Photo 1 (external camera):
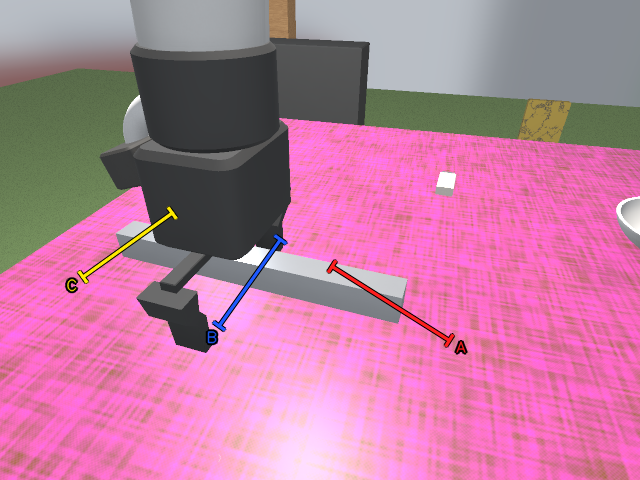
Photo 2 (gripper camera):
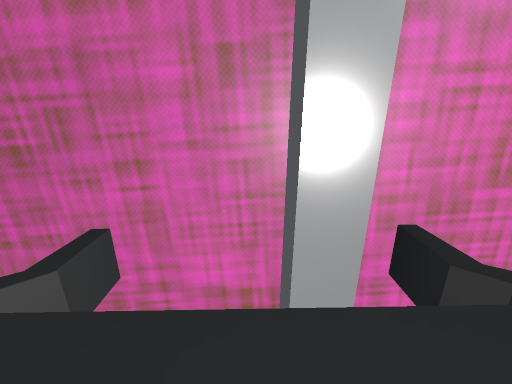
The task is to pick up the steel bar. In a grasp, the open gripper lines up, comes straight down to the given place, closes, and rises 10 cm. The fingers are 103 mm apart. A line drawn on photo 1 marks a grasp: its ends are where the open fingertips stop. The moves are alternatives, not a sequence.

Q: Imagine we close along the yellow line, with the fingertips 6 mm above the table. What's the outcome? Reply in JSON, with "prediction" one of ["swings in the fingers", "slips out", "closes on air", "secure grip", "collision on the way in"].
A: {"prediction": "swings in the fingers"}

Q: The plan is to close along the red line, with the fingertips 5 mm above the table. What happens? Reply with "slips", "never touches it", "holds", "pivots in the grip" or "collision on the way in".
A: slips
